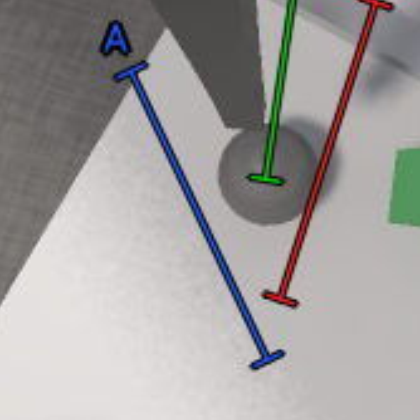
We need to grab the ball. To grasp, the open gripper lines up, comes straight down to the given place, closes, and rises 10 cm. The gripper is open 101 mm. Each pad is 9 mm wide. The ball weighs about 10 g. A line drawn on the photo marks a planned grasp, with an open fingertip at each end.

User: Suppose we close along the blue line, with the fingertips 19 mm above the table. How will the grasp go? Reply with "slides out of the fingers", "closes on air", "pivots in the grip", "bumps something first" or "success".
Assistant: closes on air
